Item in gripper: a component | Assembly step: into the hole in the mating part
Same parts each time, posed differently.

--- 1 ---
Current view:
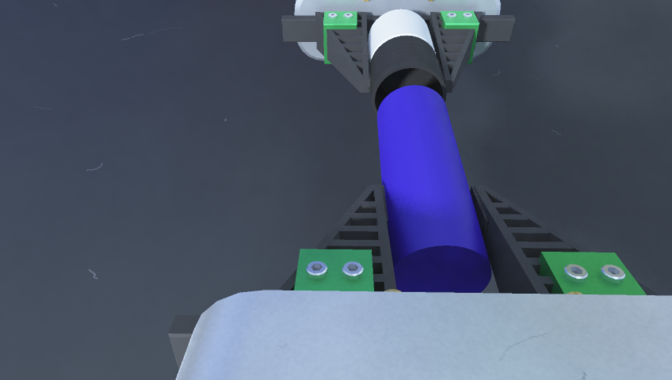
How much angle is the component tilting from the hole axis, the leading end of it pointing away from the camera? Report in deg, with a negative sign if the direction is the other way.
0
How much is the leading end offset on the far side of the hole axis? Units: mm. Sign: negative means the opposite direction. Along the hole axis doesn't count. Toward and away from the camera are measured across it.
0.0
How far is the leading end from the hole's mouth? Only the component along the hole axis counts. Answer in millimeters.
13.0 mm

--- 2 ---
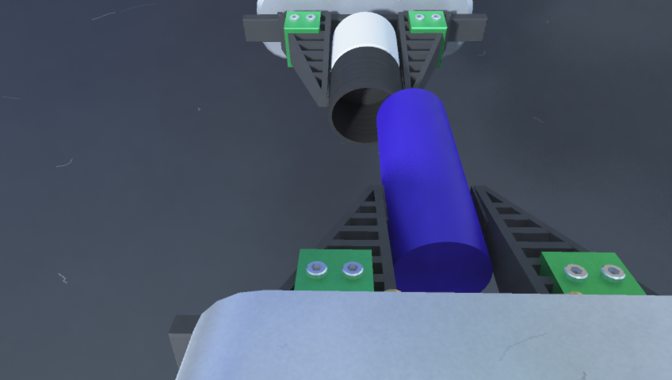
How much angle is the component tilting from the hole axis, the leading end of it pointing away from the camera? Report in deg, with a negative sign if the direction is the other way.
7
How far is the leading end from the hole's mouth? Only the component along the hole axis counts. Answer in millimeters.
2.1 mm
